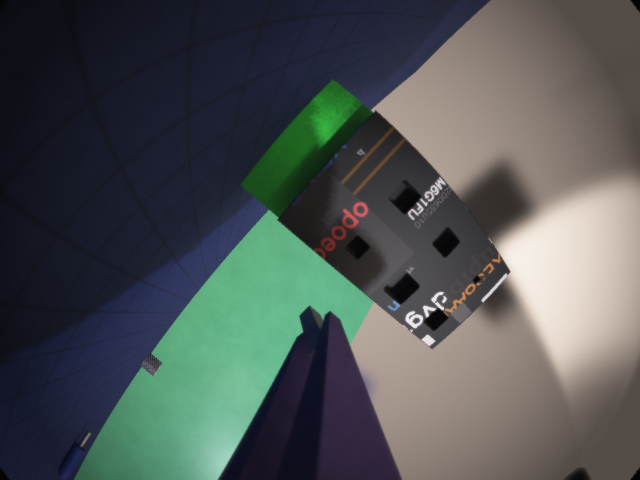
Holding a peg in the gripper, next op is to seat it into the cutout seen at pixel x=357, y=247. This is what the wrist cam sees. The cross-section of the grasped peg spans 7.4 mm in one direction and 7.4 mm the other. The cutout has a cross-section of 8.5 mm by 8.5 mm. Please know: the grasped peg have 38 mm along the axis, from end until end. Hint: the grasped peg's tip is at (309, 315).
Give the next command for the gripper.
Swing the peg's back end 12 degrees left and 13 degrees to the far side, pivoting on its tip. Turn it 4 degrees counterclockwise, as seen from its back end. Move the peg 23.0 mm right and 30.8 mm to the near side. Then push it straight in.
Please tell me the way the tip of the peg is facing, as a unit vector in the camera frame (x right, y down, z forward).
[-0.16, -0.04, 0.99]
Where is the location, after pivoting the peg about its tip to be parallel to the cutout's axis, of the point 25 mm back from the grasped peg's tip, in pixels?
(304, 349)
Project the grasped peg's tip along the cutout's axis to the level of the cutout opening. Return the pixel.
(310, 308)
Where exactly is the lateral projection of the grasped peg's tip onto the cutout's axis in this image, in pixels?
(359, 252)
